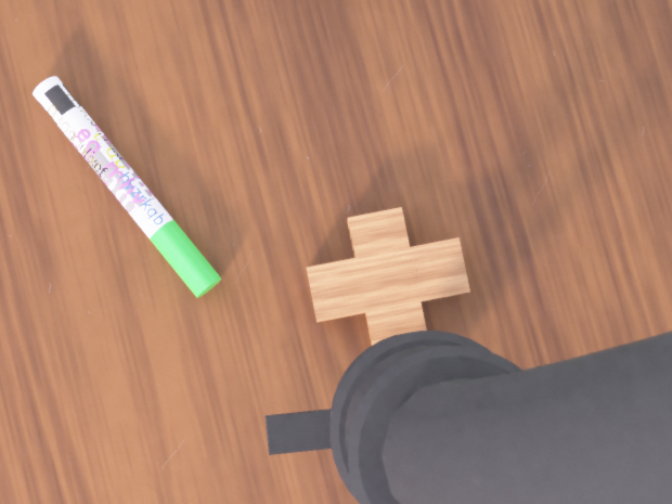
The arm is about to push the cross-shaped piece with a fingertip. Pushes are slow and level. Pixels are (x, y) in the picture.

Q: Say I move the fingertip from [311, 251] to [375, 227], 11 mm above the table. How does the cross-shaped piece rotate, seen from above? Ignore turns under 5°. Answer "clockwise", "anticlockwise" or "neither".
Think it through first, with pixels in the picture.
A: In the picture, it goes mostly right.
The center of mass is at [387, 280].
The push's line passes above the center of mass.
Pushing right, above the center of mass, turns it clockwise.
Answer: clockwise
